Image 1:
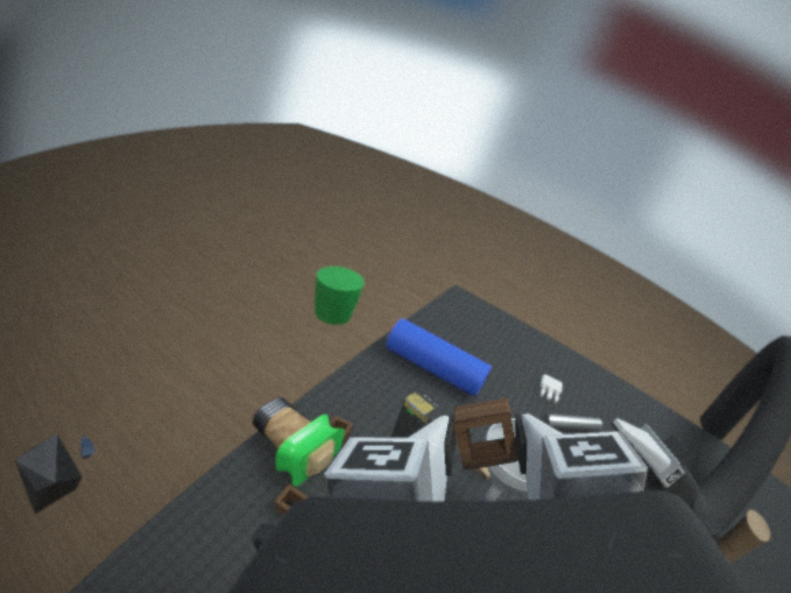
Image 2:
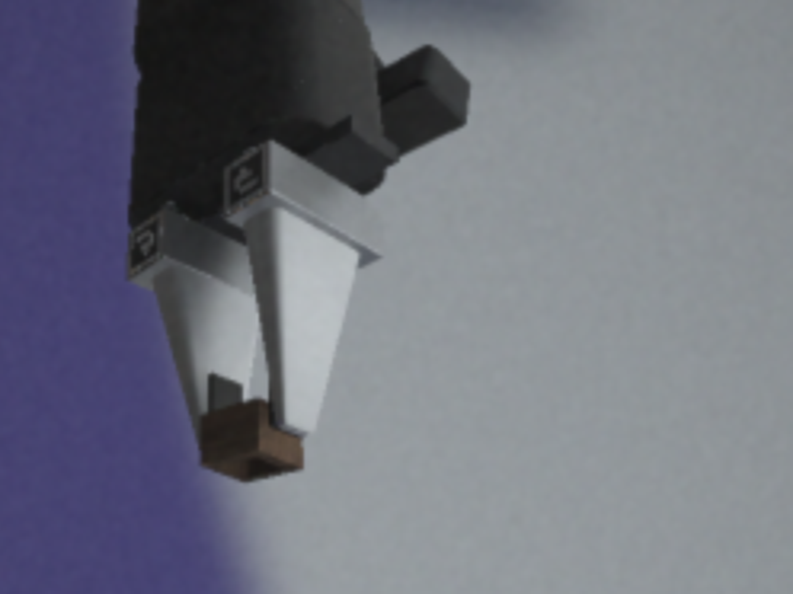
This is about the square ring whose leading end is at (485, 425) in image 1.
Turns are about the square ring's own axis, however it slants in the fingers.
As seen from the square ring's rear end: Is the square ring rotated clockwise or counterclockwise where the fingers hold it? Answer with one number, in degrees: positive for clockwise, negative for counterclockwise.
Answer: -9
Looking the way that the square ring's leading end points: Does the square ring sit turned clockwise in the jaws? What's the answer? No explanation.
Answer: no
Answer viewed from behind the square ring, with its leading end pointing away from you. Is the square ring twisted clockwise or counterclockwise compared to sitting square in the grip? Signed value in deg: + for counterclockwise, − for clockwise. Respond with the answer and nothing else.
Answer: +9
